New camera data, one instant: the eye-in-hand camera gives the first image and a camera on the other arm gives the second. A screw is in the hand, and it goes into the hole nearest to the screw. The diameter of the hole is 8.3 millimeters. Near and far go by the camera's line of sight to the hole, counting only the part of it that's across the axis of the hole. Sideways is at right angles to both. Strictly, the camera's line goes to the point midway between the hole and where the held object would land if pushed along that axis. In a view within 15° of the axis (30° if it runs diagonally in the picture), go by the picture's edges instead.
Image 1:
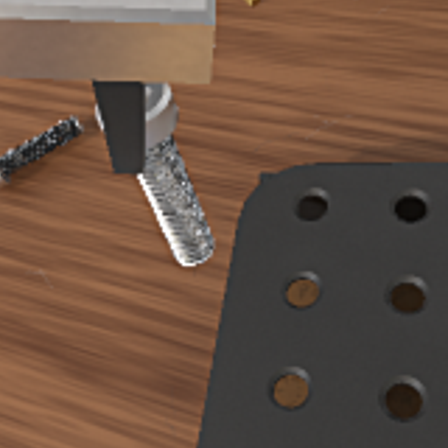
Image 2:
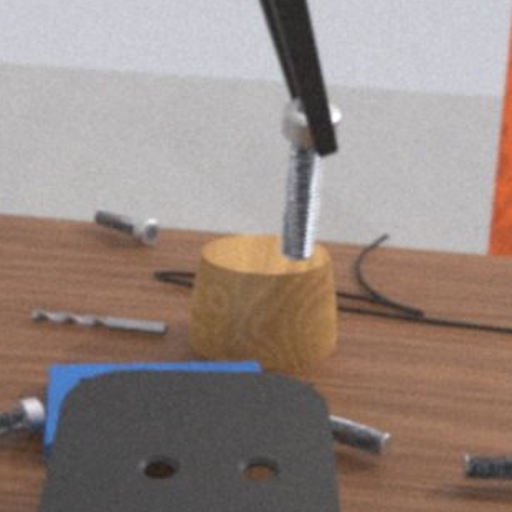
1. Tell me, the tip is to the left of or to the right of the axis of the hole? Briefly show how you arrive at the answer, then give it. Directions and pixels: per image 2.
Tip at [296, 252], hole at [259, 468]
Gap along the axis ≈ 63.2 mm
Pushed straight in, it lands at [284, 470]
Its miss has a component of 25.5 px to the right
Scale that way ≈ 3.82 px/mm
Offset = 25.5 / 3.82 = 6.7 mm
Answer: Right

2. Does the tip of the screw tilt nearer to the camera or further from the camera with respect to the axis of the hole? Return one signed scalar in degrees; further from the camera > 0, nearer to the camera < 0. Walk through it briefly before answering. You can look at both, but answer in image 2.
Tip at [296, 252]
30 mm back along its center line: [308, 140]
If it were straight, that would be at [303, 132]
The difference has a component of 6.8 px nearer to the camera
At about 1.62 px/mm, that's 6.8 / 1.62 = 4.2 mm
Its back end leans asin(4.2 / 30) = 8° that way, so its tip points further from the camera
Answer: 8
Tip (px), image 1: [194, 249]
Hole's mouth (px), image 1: [289, 388]
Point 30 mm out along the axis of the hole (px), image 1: [264, 333]
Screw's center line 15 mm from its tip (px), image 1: [171, 195]
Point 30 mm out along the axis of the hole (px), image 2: [263, 370]
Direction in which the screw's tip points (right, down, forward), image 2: [-0.07, 0.77, 0.64]
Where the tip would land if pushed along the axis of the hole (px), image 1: [262, 383]

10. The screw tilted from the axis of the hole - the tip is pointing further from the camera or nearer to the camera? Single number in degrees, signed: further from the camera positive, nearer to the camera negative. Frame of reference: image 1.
-8

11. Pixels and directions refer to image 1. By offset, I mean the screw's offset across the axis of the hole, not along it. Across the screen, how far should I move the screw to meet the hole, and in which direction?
5.3 mm to the right
